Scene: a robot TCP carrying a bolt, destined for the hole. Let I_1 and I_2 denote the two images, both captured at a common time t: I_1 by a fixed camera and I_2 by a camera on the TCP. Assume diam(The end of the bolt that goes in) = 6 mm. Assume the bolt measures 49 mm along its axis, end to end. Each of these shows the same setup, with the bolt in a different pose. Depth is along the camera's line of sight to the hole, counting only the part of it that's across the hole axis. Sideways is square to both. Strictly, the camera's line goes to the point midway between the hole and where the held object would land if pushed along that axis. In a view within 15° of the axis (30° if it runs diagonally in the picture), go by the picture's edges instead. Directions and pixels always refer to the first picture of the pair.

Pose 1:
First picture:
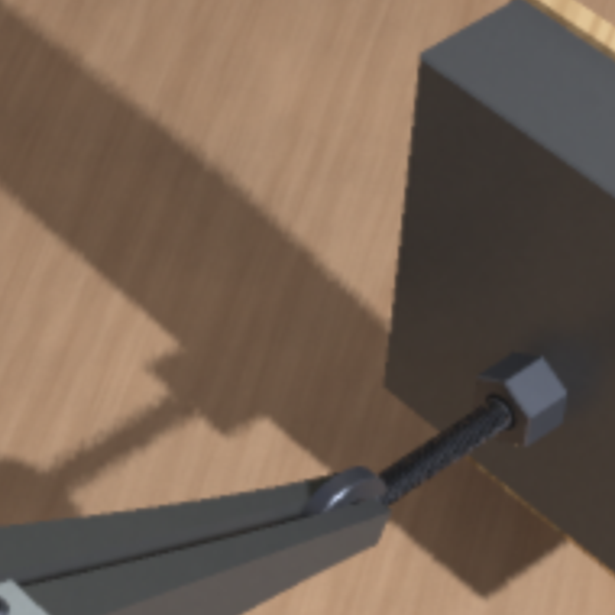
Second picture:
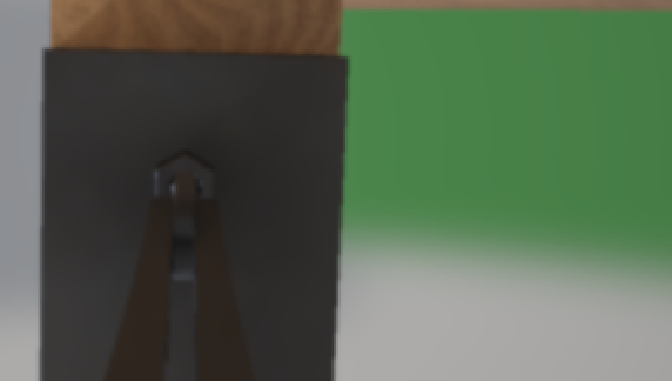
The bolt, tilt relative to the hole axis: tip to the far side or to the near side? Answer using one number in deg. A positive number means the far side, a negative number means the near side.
0

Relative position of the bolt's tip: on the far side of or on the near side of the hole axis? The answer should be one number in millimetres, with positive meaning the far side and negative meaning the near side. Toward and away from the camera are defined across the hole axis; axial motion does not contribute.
0.0

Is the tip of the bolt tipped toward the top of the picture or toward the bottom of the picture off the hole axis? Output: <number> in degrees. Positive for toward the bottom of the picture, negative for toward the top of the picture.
0

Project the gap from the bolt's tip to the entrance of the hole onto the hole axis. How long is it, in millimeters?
0.1 mm

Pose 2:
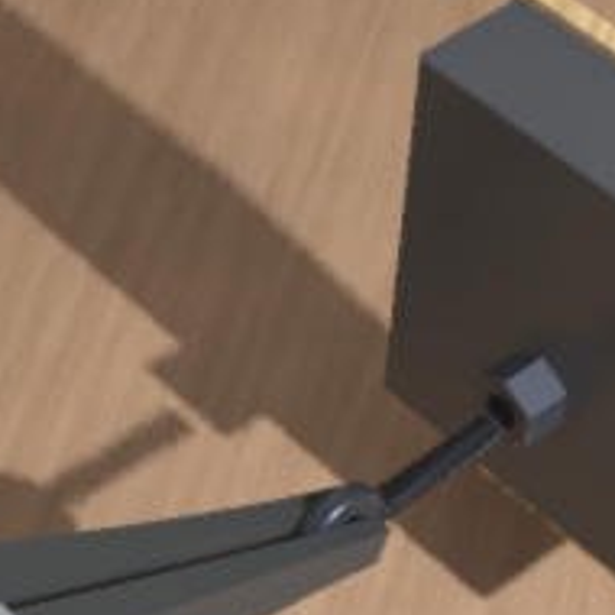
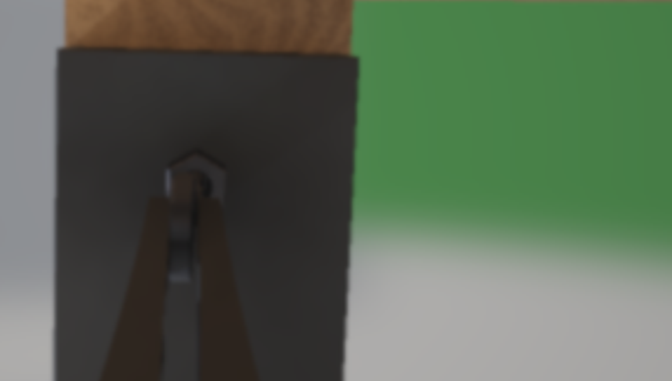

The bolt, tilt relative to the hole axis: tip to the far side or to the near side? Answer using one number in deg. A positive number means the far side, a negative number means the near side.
3

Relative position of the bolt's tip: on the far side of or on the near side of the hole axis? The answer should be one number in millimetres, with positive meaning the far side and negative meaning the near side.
1.3

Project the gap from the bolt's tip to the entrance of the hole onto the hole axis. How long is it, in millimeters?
2.7 mm

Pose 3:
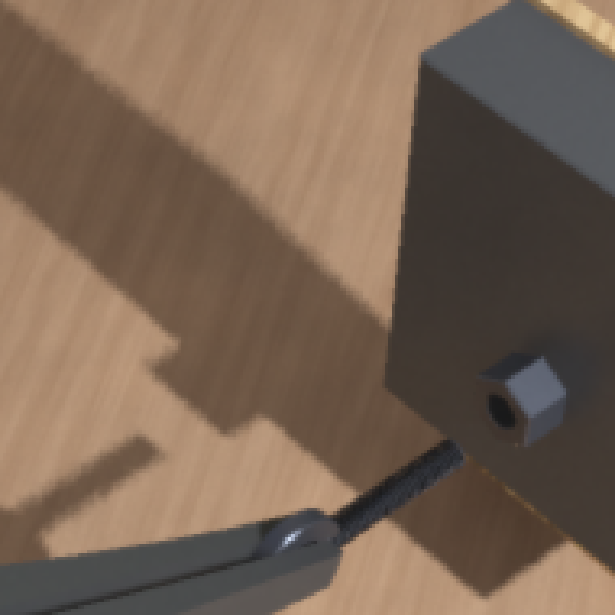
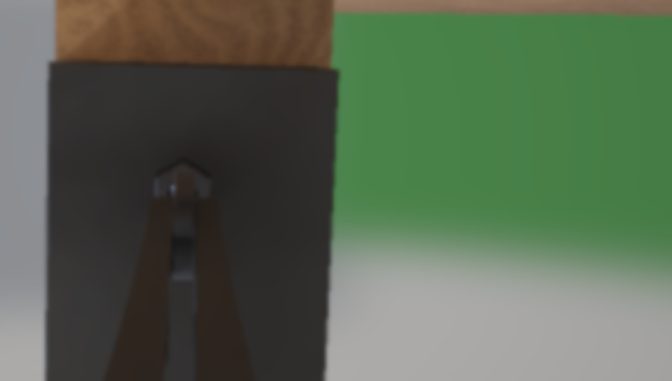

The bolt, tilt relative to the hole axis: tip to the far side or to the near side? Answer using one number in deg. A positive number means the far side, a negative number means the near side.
0

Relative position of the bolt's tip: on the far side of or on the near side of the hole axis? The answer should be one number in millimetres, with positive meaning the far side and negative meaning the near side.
3.1

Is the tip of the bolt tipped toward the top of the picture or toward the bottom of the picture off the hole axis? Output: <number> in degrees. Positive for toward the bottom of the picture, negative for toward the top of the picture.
0

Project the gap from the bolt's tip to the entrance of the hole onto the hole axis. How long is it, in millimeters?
10.7 mm
